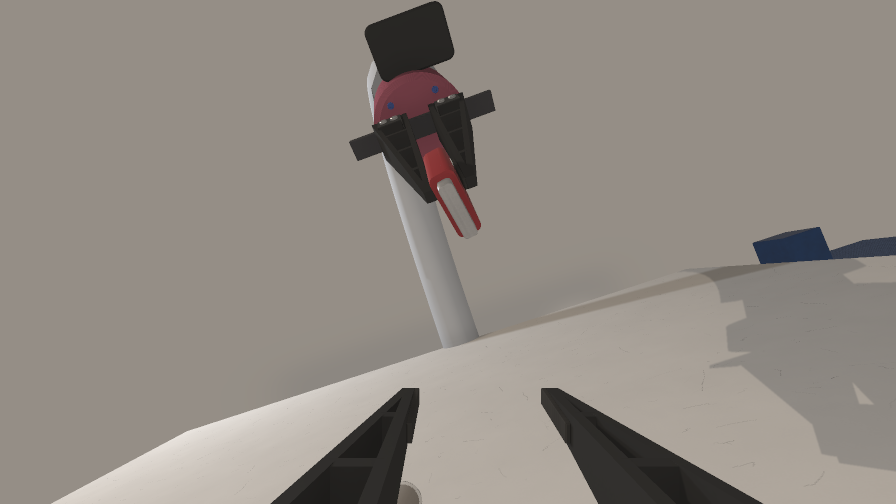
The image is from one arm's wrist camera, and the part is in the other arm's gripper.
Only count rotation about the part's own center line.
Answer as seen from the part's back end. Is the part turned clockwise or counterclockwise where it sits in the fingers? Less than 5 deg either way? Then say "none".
clockwise
